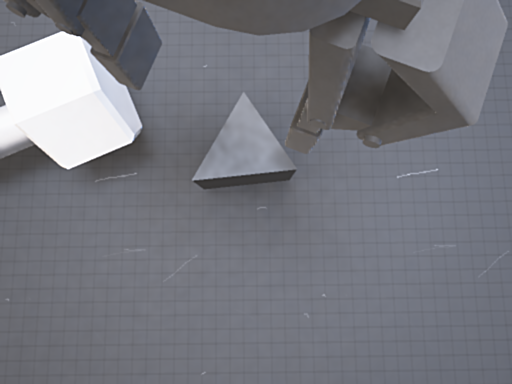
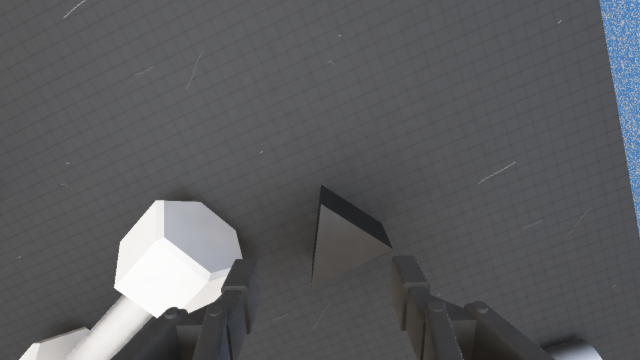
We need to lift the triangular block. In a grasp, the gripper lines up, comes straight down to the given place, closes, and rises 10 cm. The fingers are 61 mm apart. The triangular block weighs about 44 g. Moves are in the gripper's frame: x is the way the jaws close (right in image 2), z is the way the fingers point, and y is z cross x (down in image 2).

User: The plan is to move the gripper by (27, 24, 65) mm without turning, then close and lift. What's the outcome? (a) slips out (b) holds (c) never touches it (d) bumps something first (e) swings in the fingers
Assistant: d

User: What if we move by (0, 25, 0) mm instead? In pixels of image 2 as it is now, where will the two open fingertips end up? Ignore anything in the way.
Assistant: (263, 324) and (388, 322)

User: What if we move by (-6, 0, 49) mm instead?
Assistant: (264, 233) and (364, 231)

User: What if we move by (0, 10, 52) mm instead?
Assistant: (275, 246) and (372, 244)

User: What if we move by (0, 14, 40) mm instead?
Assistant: (273, 262) and (375, 260)
